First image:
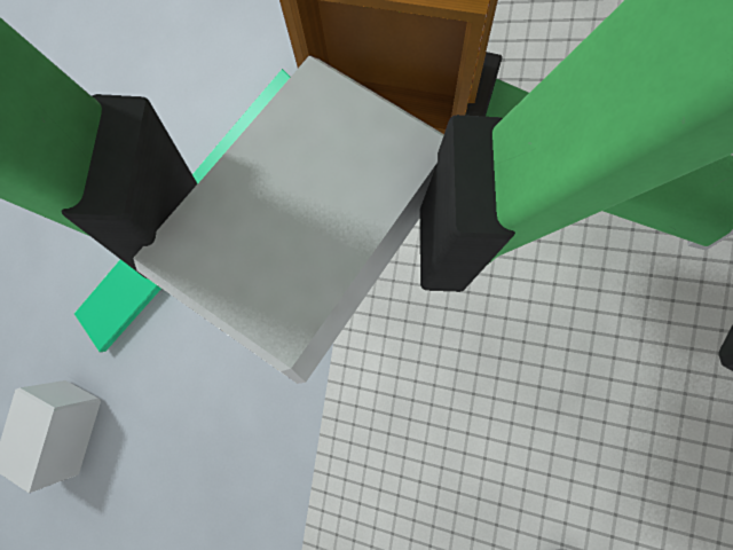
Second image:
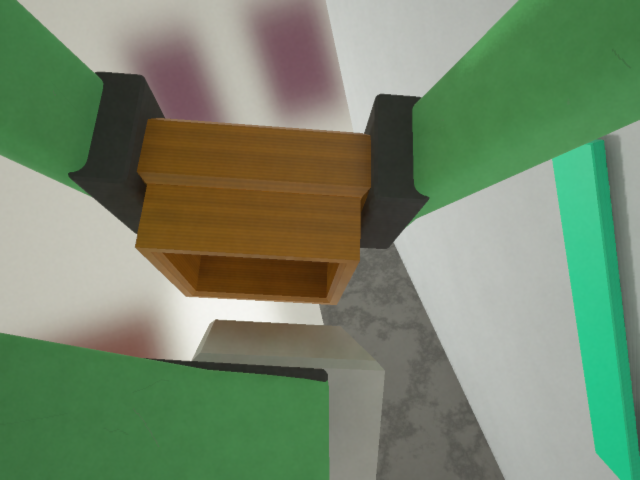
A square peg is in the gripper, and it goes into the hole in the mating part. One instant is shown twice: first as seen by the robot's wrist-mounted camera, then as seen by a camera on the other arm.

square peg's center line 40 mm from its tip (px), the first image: (256, 297)
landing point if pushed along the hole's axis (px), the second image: (287, 282)
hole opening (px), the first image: (380, 75)
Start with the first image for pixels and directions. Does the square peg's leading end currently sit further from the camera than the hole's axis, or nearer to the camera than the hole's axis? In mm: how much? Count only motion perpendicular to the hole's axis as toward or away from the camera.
further, 5.7 mm
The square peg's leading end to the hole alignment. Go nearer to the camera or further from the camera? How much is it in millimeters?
nearer, 5.7 mm
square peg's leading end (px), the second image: (284, 336)
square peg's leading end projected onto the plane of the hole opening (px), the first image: (388, 97)
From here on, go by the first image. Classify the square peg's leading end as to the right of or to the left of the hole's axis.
right
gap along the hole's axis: 10.5 mm
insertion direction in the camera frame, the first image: [0.24, -0.92, 0.29]
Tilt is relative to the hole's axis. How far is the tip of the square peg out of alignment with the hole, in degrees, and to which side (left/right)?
19.5 degrees, right
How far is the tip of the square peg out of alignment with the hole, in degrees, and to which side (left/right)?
19.5 degrees, right
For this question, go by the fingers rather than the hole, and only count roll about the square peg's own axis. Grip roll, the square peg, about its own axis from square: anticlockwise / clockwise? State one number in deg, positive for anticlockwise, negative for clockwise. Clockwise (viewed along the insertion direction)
0.3
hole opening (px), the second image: (256, 282)
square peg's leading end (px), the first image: (377, 139)
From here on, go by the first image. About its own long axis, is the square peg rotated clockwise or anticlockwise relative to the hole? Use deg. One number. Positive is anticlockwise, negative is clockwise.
-6.6
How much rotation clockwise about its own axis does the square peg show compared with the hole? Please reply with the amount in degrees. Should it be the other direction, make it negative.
6.6
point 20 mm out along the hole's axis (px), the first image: (355, 162)
